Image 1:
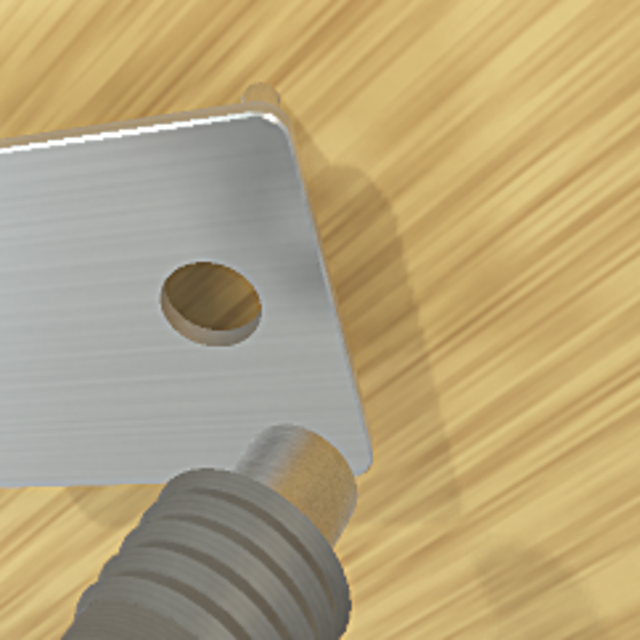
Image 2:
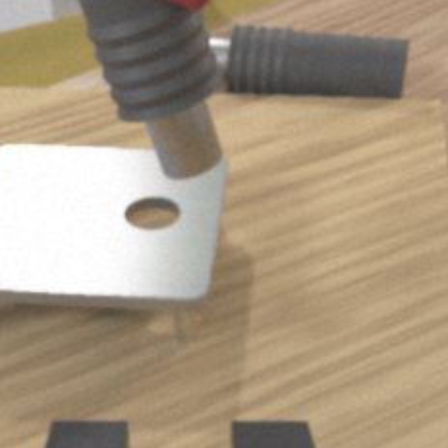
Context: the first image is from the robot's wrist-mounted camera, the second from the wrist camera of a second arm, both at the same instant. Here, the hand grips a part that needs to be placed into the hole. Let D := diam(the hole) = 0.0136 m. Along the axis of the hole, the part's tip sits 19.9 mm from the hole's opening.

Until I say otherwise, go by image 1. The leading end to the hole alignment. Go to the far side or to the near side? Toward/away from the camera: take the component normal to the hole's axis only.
Near side
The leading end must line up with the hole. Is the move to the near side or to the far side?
Near side
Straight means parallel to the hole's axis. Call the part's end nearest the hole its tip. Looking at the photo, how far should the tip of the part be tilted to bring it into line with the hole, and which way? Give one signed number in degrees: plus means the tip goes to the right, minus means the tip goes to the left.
-19°
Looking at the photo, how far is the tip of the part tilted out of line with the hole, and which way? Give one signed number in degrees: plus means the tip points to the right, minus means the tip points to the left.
19°
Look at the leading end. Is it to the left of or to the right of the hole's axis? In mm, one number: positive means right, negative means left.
+14
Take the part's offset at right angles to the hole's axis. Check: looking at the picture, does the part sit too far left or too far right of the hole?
Too far right
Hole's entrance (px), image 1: (210, 305)
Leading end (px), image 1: (304, 472)
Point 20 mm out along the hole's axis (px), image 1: (186, 407)
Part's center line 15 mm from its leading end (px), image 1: (249, 559)
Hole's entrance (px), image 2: (151, 213)
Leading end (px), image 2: (193, 164)
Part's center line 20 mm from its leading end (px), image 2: (162, 74)
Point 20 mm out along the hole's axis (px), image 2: (146, 136)
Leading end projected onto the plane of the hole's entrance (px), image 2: (195, 241)
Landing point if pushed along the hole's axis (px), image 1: (313, 361)
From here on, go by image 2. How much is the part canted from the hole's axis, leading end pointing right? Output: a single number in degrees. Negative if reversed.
+16
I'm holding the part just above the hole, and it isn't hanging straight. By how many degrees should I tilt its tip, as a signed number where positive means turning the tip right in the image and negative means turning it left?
-16°
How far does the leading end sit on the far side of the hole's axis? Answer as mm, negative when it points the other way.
-12
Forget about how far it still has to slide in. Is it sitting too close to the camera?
Yes
